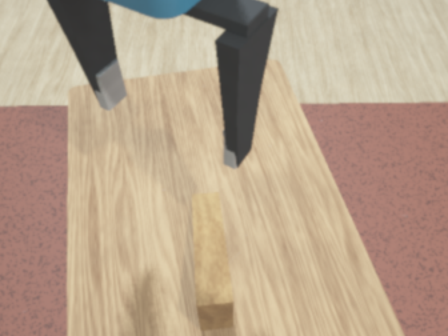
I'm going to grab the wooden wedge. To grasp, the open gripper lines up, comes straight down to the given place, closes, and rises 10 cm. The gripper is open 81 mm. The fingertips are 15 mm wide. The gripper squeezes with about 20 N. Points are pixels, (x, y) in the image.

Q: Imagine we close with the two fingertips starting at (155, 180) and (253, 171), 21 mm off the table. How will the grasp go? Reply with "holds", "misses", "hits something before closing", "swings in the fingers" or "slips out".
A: misses
